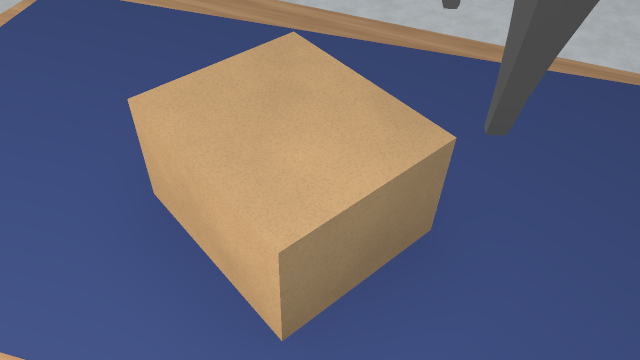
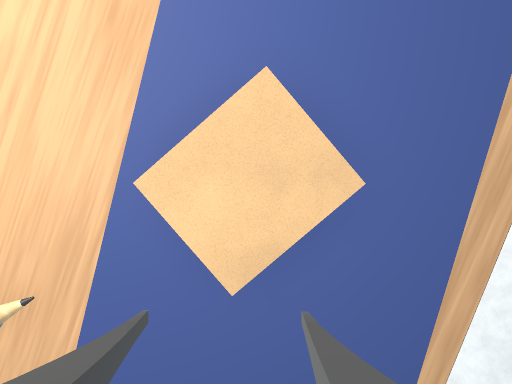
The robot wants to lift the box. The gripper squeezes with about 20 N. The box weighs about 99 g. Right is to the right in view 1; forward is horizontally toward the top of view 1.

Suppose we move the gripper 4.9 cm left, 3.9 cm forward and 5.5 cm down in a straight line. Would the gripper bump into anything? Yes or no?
Yes
